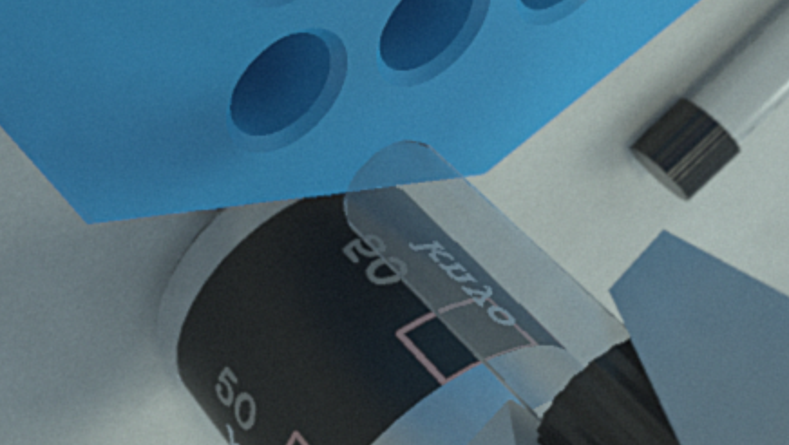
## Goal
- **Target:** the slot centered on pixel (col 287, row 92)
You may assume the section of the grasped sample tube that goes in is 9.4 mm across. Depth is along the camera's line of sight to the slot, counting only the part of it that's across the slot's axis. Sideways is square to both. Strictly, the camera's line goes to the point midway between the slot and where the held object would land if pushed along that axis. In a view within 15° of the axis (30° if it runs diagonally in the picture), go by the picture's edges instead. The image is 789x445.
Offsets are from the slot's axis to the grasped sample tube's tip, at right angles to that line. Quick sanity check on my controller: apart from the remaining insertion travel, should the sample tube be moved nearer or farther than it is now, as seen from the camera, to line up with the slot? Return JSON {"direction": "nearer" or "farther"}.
{"direction": "nearer"}
